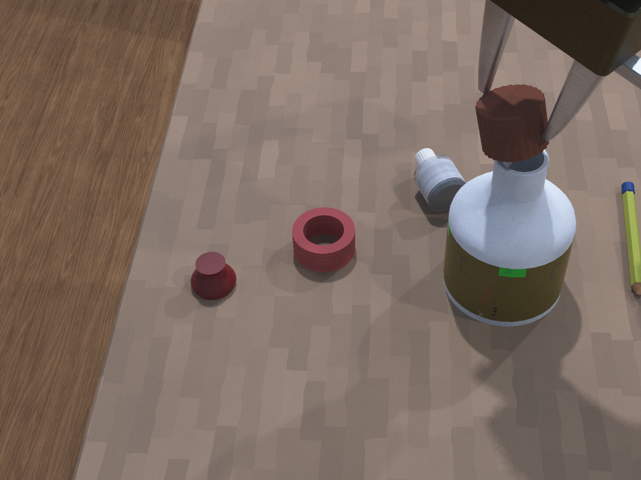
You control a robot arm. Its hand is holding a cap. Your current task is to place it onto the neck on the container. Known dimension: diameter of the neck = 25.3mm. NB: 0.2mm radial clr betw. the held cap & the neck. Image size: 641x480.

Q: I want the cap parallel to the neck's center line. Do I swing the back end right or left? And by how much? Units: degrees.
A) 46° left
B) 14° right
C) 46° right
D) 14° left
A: B
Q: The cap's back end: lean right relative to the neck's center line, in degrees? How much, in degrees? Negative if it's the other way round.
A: -14
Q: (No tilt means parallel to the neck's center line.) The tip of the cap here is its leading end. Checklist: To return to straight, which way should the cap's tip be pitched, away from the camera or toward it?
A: The tip should be pitched 7° away from the camera.
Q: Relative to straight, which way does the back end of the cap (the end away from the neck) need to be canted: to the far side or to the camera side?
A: Camera side
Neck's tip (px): (522, 156)
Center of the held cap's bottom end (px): (515, 143)
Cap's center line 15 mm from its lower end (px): (511, 116)
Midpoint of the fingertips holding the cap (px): (515, 113)
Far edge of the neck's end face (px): (524, 140)
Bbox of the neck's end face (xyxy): [496, 139, 548, 174]
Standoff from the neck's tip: 8.2 mm
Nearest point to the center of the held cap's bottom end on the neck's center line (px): (524, 143)
